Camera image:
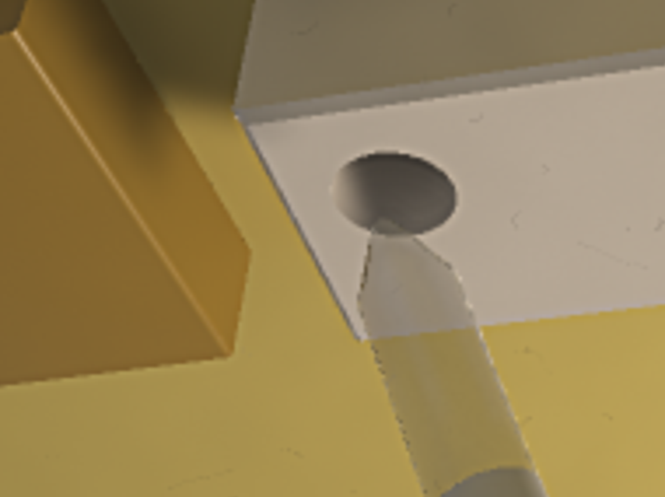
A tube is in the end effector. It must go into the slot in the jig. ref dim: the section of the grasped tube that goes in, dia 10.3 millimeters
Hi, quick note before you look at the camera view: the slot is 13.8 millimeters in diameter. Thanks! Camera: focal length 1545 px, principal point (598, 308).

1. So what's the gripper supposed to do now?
Tilt the tube's tail end 20° to the left and 4° further from the camera, pivoting on its leading end. Move the tube 6.8 mm further from the camera. Then push it straight in.
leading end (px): (383, 227)
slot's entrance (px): (394, 195)
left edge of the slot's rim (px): (331, 188)
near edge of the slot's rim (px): (399, 153)
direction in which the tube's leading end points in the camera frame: [-0.35, -0.74, 0.58]
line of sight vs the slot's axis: 48°
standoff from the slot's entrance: 10.5 mm
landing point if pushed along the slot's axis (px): (392, 152)
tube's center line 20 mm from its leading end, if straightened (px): (365, 388)
